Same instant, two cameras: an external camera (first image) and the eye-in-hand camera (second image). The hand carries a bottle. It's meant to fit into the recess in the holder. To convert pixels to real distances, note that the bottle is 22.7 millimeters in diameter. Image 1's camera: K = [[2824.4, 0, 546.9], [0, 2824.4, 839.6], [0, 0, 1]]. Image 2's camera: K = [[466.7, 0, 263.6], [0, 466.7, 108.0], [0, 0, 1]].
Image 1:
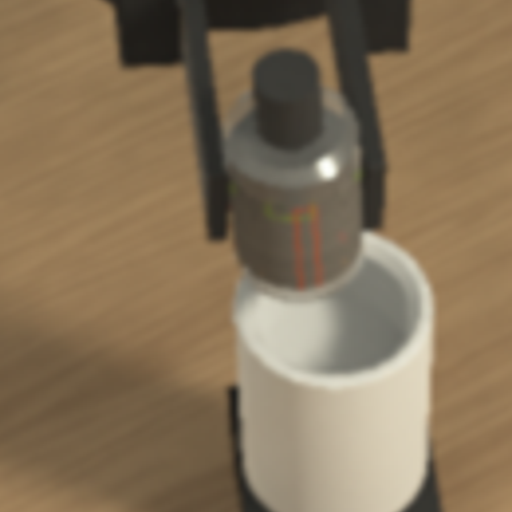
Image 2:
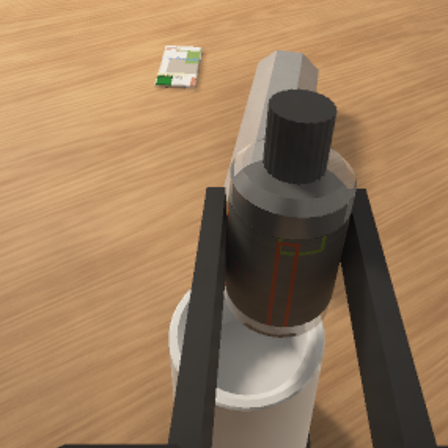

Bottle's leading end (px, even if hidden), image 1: (299, 256)
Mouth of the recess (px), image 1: (333, 304)
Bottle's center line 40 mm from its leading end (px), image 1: (288, 102)
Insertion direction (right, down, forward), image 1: [-0.06, 0.45, 0.89]
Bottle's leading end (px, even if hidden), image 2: (276, 294)
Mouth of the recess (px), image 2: (247, 327)
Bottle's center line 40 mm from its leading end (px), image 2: (298, 139)
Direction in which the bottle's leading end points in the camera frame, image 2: [-0.08, 0.86, 0.50]
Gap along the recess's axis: 13 mm
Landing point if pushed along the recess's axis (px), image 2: (273, 332)
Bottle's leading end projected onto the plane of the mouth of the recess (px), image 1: (300, 302)
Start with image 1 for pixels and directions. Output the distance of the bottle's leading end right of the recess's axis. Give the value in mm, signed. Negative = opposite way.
-6
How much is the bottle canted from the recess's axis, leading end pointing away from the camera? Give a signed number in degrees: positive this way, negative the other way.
0.1
